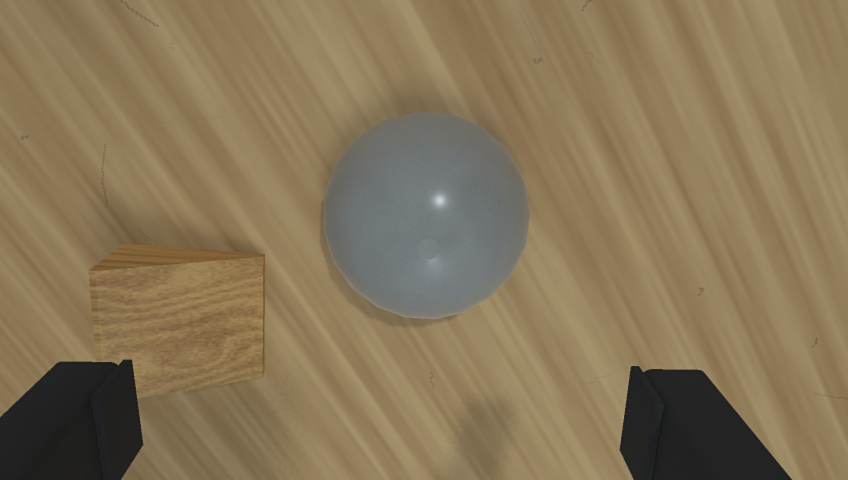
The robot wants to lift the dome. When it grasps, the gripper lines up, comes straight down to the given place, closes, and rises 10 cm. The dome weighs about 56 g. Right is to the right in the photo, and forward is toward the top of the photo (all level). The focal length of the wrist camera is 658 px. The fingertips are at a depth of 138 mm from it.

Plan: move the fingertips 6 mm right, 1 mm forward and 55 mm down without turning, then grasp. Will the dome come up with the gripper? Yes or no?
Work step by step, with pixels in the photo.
Open fingertips: [236, 294] and [589, 299]
Their height above the table: 44 mm
Way in: clear.
Between the pads: nothing. They close 8 mm short of it.
Answer: No
